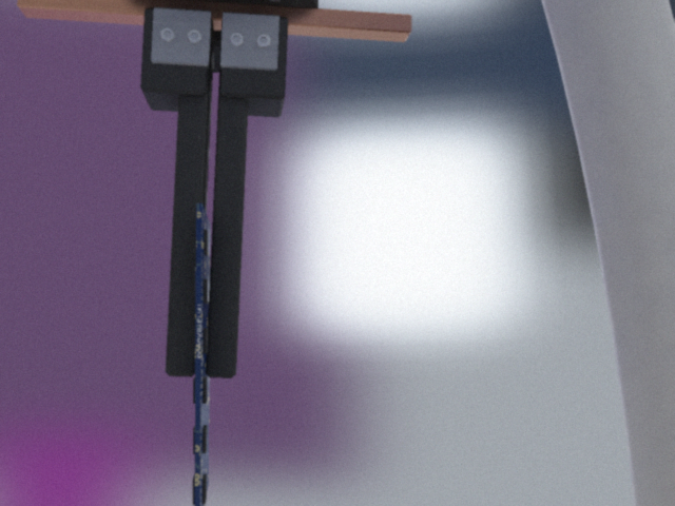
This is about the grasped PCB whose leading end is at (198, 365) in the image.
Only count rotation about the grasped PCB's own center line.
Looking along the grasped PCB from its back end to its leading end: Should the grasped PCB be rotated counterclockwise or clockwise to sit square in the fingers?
Counterclockwise
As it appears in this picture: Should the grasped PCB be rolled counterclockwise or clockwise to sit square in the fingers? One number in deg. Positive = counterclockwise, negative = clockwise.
-2.3
